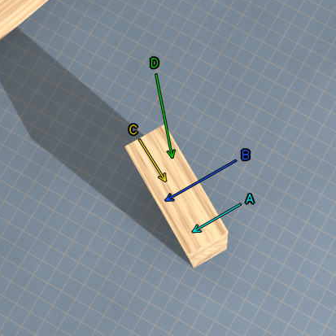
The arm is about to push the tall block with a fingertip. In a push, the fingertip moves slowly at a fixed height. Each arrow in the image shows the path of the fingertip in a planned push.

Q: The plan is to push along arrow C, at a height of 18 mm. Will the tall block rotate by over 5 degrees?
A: No.
